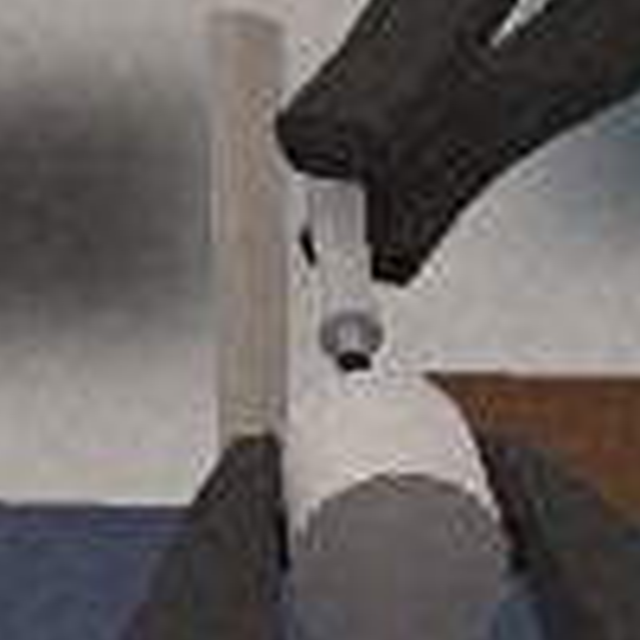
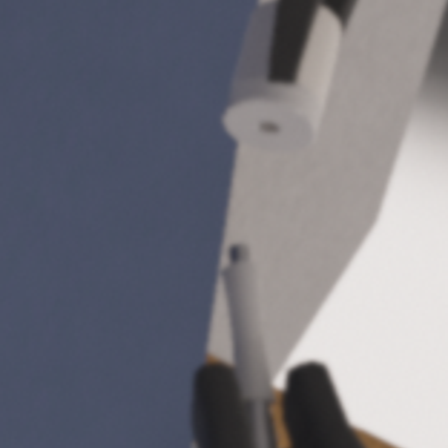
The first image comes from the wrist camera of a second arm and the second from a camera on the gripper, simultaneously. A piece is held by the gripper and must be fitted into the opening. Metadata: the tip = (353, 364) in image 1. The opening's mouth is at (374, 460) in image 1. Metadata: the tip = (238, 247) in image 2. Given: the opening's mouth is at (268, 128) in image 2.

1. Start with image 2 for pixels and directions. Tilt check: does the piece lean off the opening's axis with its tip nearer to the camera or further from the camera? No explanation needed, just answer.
Further

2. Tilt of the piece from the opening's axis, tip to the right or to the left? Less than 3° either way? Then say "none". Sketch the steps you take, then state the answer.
Tip at (238, 247)
30 mm back along its center line: (254, 401)
If it were straight, that would be at (199, 398)
The difference has a component of 54.3 px to the right
At about 5.8 px/mm, that's 54.3 / 5.8 = 9.4 mm
Its back end leans asin(9.4 / 30) = 18° that way, so its tip points to the left
So: Left
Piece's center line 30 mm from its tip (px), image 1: (335, 204)
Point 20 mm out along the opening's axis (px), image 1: (357, 384)
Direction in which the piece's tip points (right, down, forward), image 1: [0.01, 0.65, -0.76]
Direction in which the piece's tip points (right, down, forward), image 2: [-0.03, -0.92, 0.40]
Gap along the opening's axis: 26.1 mm
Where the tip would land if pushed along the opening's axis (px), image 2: (268, 128)
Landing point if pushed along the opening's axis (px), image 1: (374, 459)

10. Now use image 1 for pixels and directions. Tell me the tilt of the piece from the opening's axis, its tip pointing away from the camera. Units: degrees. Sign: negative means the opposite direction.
18
